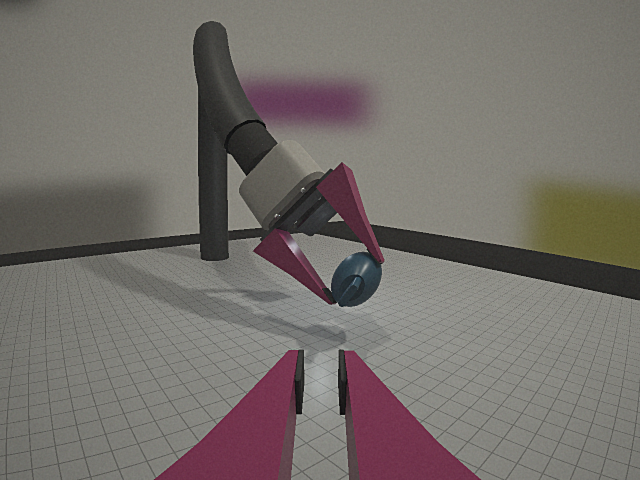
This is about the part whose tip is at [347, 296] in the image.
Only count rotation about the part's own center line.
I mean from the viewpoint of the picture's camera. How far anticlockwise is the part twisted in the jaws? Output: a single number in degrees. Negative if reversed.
11

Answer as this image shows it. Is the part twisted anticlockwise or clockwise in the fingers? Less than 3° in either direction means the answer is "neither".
anticlockwise
